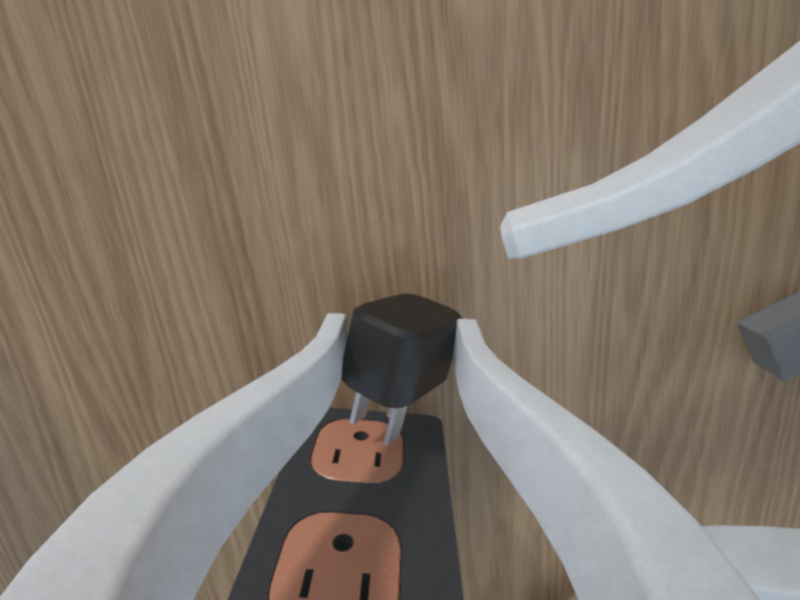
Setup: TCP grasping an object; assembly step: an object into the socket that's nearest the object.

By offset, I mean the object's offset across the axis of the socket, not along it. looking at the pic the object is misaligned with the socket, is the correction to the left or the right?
to the left

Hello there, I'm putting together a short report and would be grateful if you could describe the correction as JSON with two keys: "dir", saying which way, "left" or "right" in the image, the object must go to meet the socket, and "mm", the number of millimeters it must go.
{"dir": "left", "mm": 7}

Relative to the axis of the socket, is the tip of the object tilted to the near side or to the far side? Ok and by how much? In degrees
near side, 1°

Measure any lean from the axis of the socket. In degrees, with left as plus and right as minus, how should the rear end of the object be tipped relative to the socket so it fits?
+9°

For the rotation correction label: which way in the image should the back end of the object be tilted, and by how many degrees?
Left, 9°

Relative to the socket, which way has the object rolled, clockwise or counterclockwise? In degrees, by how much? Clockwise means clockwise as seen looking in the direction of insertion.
clockwise, 31°

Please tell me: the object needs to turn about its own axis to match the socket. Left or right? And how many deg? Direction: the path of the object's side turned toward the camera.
right, 31°
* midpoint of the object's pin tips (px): (383, 424)
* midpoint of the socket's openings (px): (359, 447)
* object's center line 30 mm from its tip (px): (405, 337)
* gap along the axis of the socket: 0.009 m
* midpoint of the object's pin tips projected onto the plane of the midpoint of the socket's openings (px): (381, 449)
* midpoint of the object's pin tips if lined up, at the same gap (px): (360, 422)
